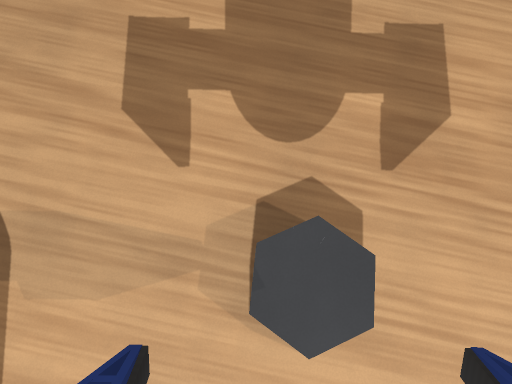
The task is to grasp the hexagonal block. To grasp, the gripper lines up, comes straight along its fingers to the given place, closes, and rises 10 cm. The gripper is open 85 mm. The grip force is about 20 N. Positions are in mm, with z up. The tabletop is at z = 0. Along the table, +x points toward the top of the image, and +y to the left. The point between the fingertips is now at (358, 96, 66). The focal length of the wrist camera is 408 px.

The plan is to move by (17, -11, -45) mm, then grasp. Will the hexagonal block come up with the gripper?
No.
